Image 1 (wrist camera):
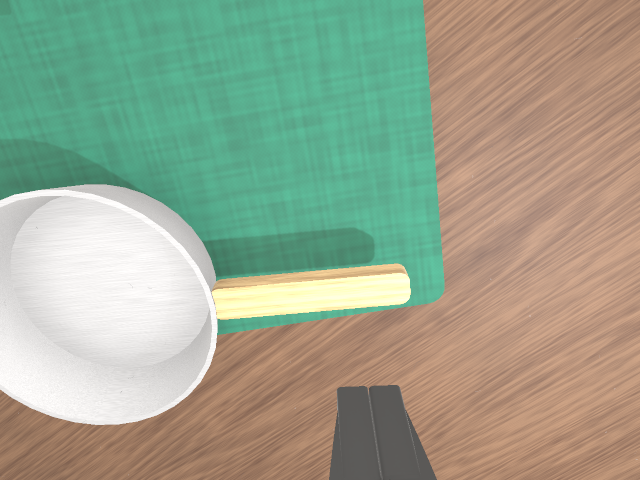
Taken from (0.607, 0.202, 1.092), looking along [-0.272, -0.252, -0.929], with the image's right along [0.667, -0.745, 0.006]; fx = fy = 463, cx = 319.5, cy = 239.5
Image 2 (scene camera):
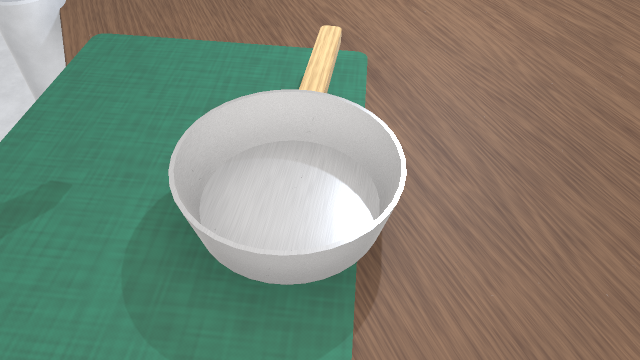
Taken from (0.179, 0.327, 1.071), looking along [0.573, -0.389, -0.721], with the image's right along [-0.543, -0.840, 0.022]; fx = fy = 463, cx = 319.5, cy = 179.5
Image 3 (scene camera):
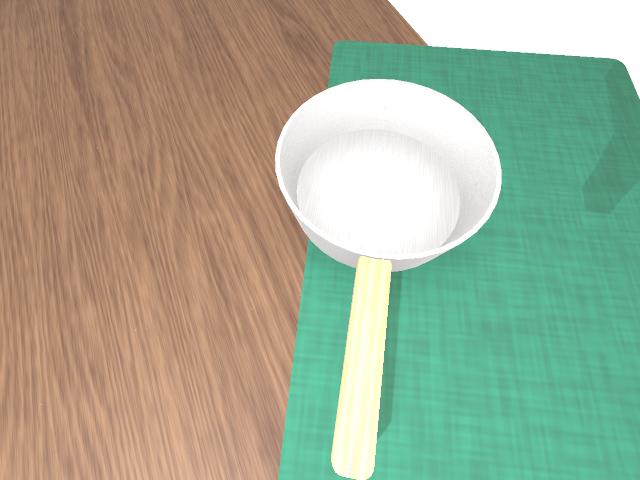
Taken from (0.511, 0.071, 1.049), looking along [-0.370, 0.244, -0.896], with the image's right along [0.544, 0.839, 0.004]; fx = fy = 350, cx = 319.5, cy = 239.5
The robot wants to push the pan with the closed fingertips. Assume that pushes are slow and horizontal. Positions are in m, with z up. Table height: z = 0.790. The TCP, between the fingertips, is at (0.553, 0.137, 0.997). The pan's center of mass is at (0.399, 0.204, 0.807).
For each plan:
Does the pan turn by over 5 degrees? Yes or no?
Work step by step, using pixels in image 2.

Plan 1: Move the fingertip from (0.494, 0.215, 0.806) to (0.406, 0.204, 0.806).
Center of mass: (292, 181)
Path: (227, 121) to (287, 176)
Looking along the push, its line passes 0.001 m left of the center of mass.
That leaves almost no lever to turn it.
Answer: No
